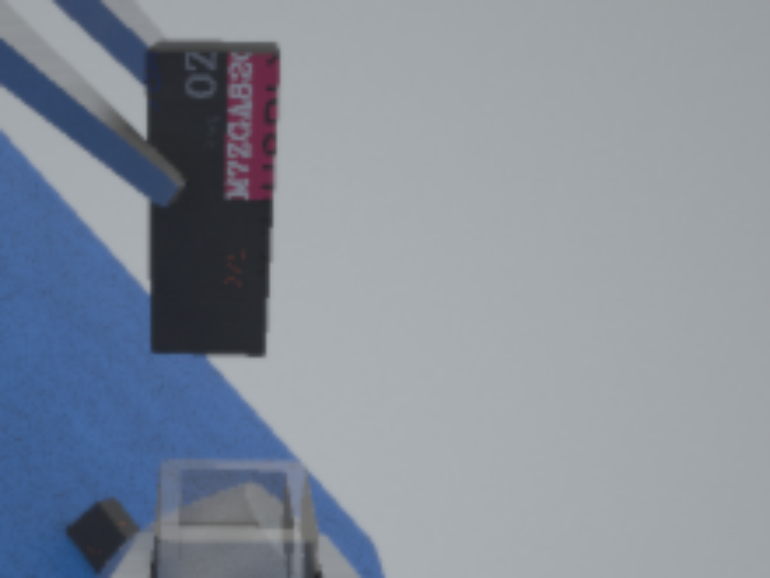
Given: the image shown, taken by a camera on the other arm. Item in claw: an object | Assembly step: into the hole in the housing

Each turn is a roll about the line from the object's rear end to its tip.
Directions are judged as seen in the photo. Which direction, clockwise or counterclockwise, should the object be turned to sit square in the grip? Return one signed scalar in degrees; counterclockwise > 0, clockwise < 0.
-25
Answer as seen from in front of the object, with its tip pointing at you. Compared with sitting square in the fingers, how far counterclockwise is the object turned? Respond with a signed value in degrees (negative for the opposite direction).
-25
